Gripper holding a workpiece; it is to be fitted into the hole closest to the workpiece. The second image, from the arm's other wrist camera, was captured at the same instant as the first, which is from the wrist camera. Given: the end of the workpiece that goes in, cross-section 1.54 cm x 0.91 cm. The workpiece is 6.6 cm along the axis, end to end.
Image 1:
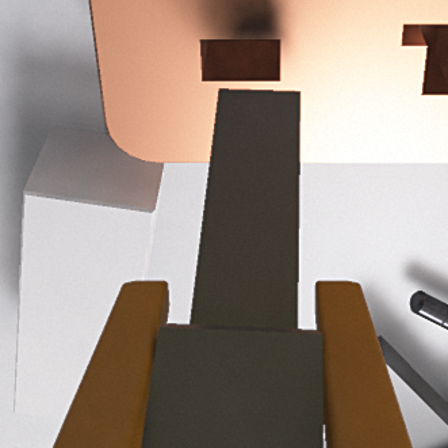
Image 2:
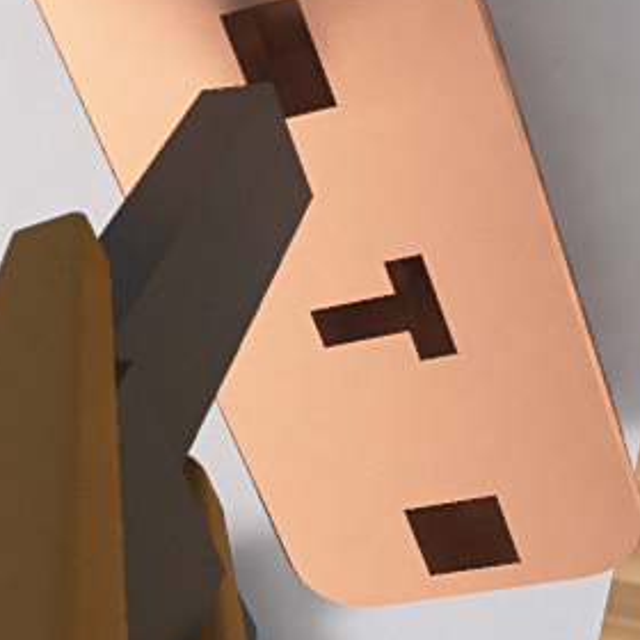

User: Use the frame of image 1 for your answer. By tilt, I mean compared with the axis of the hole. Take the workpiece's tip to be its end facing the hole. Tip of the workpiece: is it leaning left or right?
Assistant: Right.
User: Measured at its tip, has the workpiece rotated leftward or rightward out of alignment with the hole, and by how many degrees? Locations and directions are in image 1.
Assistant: Rightward, 2°
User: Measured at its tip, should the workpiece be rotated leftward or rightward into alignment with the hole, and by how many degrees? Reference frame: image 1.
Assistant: Leftward, 2°
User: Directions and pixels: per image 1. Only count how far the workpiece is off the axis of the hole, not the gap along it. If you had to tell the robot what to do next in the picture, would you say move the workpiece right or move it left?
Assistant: I'd say move it left.
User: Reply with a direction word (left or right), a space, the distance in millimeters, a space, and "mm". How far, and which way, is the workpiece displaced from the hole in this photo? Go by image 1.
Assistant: right 4.1 mm
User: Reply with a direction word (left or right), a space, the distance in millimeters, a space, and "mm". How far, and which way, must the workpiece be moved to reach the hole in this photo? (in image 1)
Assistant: left 4.1 mm
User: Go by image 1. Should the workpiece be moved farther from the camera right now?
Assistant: No
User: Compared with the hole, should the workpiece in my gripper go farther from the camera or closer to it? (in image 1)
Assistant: It should go closer to the camera.
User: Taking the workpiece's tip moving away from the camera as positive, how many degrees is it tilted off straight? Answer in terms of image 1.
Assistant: -16°
